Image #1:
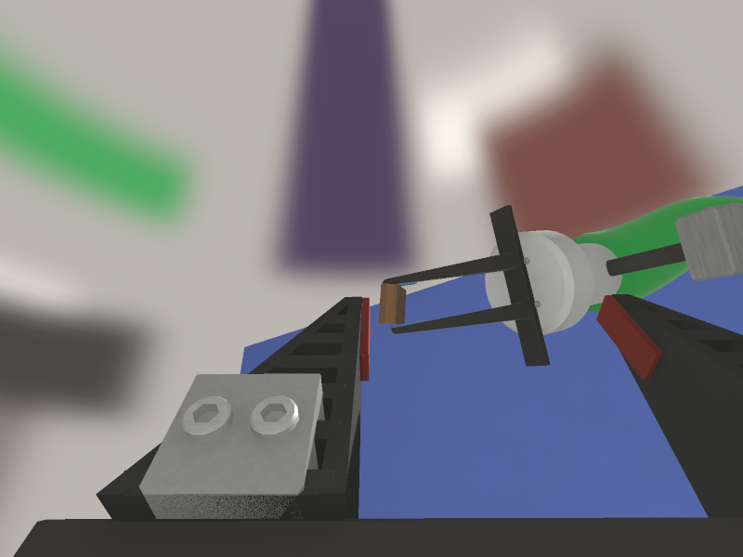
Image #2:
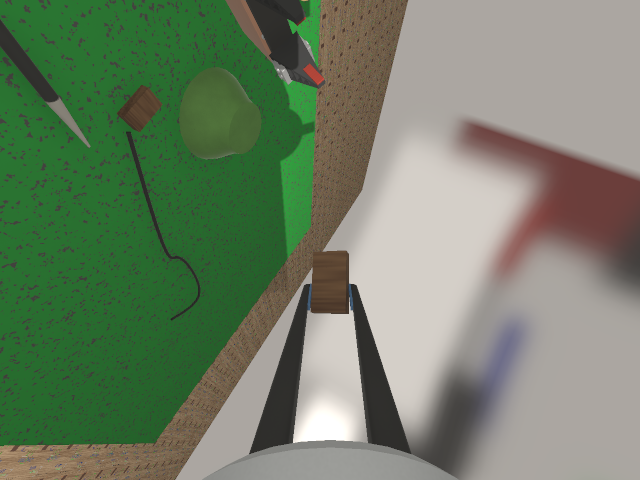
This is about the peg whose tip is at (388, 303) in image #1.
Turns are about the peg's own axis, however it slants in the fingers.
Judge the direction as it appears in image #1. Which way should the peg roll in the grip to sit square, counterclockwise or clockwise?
Counterclockwise
